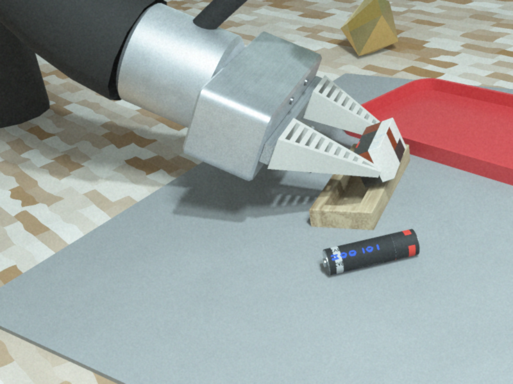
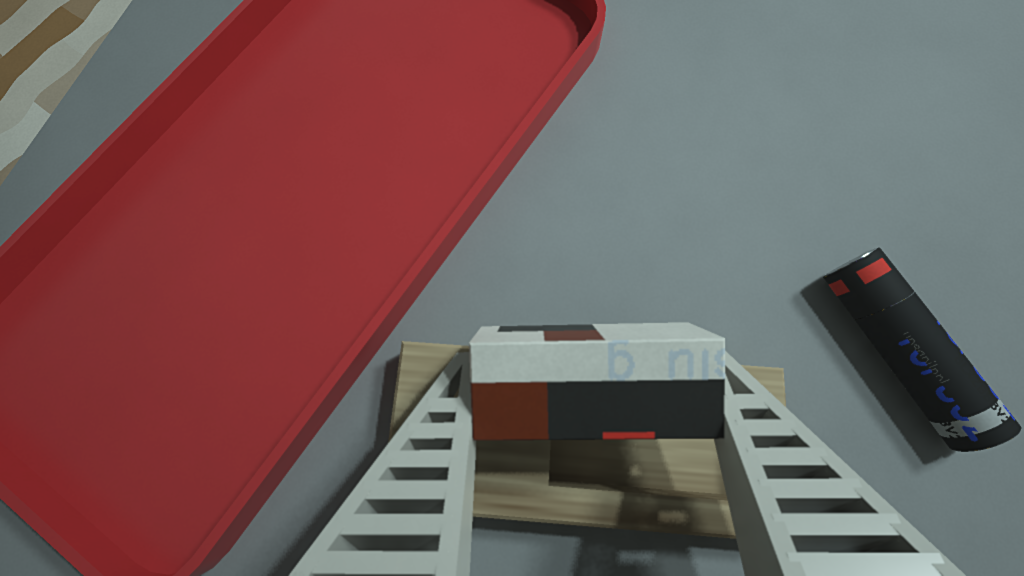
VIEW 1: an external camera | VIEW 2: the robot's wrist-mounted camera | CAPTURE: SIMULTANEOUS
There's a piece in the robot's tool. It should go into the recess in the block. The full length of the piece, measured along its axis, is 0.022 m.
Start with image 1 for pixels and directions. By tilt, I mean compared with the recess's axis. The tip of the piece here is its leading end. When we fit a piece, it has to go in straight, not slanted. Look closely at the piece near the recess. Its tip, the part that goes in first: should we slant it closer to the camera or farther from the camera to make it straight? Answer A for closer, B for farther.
B
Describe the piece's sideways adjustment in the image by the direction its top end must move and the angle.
Right, 18°
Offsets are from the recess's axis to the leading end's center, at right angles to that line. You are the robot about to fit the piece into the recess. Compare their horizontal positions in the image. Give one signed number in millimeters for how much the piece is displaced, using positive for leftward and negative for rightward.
-21.6 mm
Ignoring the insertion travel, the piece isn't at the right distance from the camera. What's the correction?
Bring it closer to the camera.
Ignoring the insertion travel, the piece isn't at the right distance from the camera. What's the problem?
It's too far from the camera.
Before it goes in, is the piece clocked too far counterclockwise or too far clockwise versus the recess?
counterclockwise
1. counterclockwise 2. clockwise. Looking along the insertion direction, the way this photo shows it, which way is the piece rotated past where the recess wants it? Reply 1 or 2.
1
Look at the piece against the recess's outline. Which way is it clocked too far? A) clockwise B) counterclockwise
B
